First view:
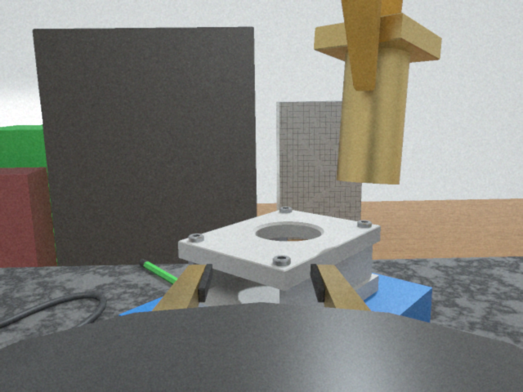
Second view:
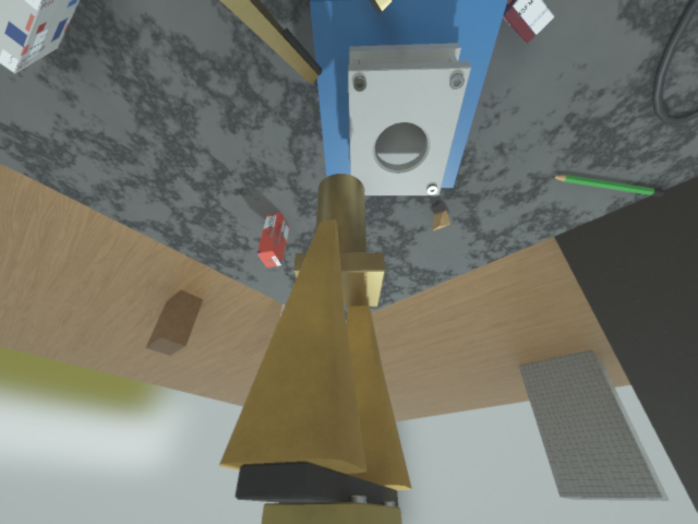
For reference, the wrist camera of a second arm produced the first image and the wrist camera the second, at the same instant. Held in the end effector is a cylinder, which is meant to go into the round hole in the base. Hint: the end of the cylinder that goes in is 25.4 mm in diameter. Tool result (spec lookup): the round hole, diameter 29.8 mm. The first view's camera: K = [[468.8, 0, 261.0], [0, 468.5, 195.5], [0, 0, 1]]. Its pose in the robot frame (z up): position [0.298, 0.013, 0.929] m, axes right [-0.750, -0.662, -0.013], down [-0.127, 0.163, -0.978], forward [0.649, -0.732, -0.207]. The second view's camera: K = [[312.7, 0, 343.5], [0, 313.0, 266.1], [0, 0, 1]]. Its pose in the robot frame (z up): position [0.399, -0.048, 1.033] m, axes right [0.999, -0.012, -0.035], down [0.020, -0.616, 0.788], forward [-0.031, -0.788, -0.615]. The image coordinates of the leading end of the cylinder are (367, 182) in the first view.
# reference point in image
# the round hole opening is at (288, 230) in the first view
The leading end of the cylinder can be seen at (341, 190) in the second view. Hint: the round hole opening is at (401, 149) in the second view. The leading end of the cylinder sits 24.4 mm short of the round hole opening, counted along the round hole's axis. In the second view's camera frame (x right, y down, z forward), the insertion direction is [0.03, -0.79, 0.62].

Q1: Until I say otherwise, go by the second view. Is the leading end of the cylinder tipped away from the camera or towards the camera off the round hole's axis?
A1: Towards
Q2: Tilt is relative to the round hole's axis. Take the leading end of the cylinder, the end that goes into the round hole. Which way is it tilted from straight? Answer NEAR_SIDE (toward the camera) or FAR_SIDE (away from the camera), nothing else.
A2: NEAR_SIDE
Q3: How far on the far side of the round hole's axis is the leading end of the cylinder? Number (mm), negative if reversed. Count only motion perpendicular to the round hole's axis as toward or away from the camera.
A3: 7.6
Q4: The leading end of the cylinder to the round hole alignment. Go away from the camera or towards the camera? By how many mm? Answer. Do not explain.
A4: 7.6 mm towards
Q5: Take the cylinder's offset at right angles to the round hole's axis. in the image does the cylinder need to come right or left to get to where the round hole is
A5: right
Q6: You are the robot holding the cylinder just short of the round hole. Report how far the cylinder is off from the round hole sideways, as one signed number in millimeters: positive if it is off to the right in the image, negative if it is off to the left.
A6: -33.9 mm
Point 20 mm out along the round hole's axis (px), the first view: (288, 187)
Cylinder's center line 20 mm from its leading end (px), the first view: (371, 133)
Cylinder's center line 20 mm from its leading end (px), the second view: (341, 220)
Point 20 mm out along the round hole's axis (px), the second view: (404, 170)
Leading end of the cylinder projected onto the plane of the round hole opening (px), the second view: (342, 164)
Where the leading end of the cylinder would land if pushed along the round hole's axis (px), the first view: (365, 239)
